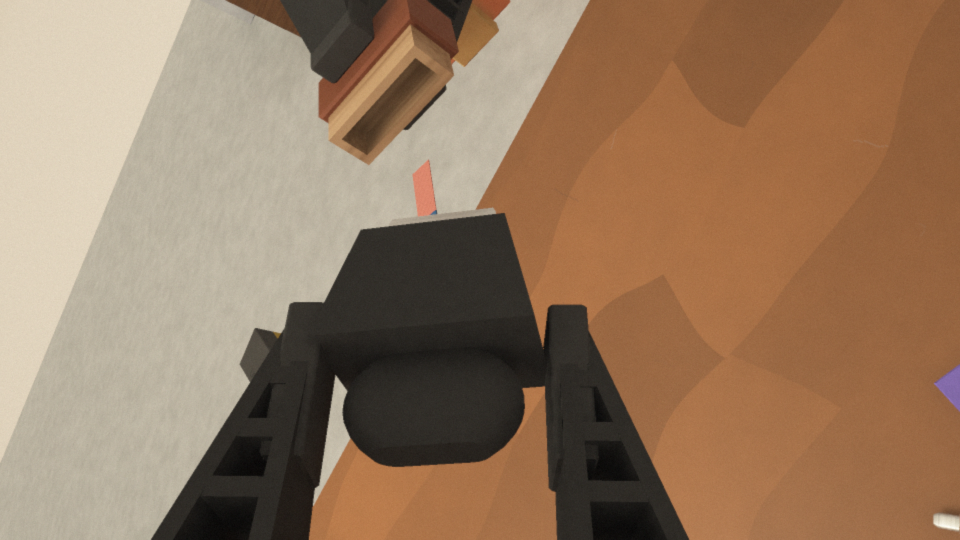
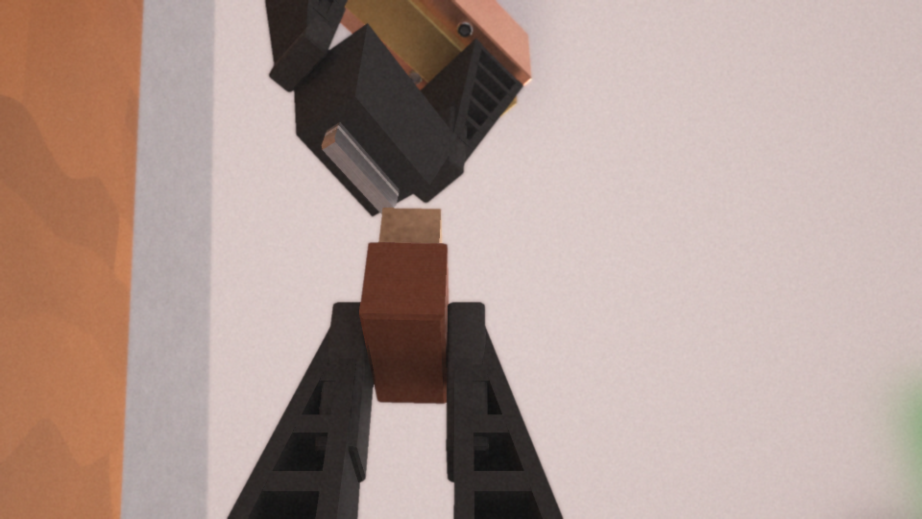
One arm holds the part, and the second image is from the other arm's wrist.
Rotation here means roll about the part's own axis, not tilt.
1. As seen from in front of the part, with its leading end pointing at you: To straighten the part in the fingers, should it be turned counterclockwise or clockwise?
counterclockwise
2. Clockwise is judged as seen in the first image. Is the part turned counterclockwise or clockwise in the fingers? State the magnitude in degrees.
counterclockwise, 10.7°
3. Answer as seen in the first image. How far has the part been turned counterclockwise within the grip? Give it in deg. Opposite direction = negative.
+10.7
